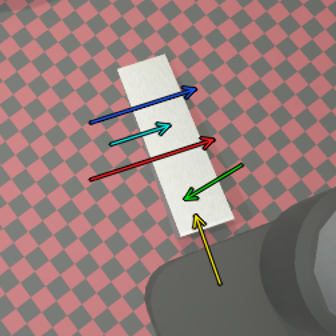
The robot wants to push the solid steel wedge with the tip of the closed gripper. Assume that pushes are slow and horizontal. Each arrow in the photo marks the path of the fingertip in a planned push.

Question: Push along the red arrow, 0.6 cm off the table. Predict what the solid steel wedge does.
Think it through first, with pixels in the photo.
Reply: The push goes from [90, 179] to [212, 139].
In the photo, it goes mostly right.
The center of mass is at [179, 164].
The push's line passes above the center of mass.
Pushing right, above the center of mass, turns it clockwise.
Answer: It slides, and turns clockwise by about 45° (seen from above).
